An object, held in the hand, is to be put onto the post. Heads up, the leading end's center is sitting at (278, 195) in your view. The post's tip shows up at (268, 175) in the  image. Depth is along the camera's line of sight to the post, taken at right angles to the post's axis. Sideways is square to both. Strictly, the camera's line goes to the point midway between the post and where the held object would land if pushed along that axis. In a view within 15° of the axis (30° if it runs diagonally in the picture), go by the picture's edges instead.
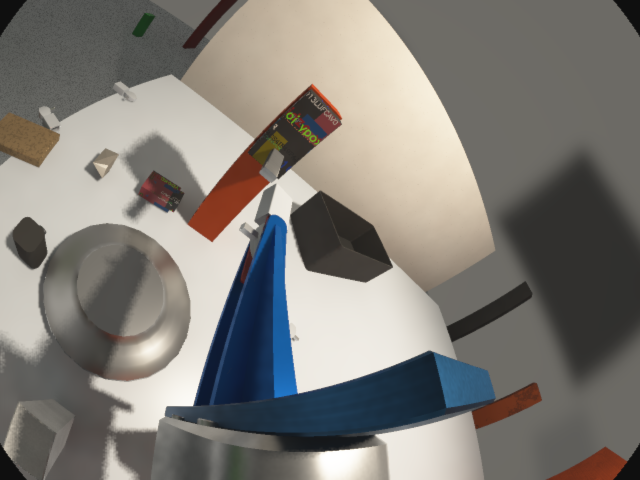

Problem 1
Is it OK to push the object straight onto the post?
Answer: No. Tilt the object's rear end 10° closer to the camera, pivoting on its leading end. Twist it 10° counterclockwise, as seen from its rear end. Shift the object 9.8 mm left and 4.3 mm closer to the camera. Then guide it straight on.
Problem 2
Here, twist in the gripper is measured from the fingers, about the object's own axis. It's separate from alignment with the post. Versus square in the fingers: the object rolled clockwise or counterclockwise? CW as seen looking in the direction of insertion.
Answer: clockwise
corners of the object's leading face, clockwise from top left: (263, 190), (276, 182), (293, 199), (279, 207)
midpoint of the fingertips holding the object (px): (269, 228)
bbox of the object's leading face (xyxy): [263, 182, 293, 207]
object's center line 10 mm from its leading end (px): (275, 206)
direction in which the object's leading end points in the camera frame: [0.03, -0.77, 0.64]
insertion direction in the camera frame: [-0.01, -0.65, 0.76]
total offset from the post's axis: 10.7 mm
